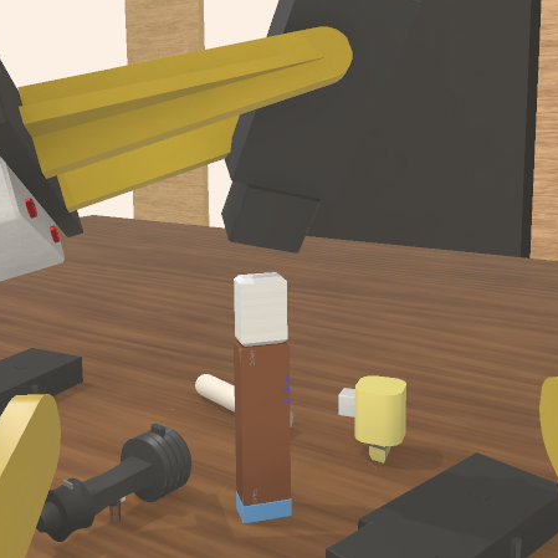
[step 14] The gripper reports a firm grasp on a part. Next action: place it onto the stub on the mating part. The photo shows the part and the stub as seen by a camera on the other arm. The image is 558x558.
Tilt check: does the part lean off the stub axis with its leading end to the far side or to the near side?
Far side

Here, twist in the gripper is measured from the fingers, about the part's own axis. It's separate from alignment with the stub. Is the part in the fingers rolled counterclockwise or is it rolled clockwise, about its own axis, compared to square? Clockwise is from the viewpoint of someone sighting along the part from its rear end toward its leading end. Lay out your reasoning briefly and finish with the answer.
Across its leading end, its midline runs from (224, 226) to (293, 239)
Square in the fingers, that would run from (224, 220) to (294, 245)
So it's rolled about 20° counterclockwise
Final answer: Counterclockwise

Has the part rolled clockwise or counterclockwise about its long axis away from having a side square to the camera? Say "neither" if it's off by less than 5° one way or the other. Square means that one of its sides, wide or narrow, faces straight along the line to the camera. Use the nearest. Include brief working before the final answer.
Across its leading end, its midline runs from (224, 226) to (293, 239)
Square to the camera, that would run from (224, 219) to (293, 246)
So it's rolled about 22° counterclockwise
Final answer: Counterclockwise

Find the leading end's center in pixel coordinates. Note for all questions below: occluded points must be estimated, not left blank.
(259, 233)

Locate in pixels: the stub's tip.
(260, 275)

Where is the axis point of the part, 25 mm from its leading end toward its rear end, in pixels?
(285, 166)

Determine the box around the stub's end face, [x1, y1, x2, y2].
[239, 272, 281, 278]

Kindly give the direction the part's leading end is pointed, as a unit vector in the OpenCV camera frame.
[-0.32, 0.82, 0.47]

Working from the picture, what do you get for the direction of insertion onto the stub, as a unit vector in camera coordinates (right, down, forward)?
[0.01, 0.99, 0.16]

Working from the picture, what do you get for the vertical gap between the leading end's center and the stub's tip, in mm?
14.6

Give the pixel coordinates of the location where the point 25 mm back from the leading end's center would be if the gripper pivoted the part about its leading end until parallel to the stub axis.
(258, 155)

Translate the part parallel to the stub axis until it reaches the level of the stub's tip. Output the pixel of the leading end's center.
(260, 277)
